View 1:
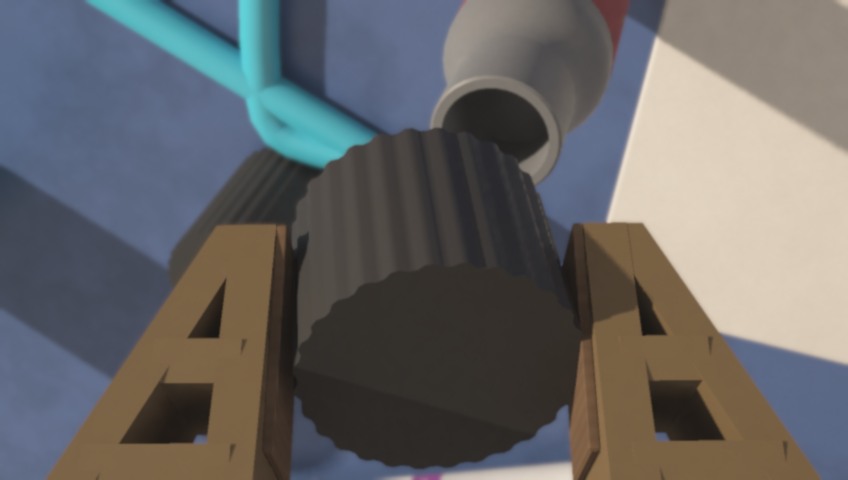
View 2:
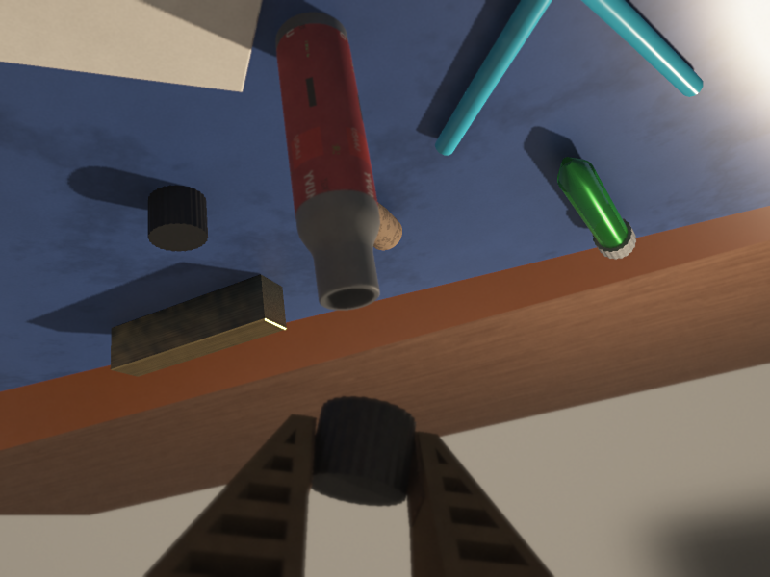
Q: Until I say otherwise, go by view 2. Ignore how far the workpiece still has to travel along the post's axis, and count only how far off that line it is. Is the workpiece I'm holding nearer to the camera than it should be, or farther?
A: It's farther than it should be.
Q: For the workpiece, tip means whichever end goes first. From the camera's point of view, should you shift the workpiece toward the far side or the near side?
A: The near side
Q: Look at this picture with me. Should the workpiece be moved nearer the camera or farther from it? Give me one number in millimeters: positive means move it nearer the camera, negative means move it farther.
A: +5 mm
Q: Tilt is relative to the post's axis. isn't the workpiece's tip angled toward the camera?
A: no
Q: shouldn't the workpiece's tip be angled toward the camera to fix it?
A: yes
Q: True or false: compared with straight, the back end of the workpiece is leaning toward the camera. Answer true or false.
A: true
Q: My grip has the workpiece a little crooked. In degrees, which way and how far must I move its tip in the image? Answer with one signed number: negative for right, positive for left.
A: 18°
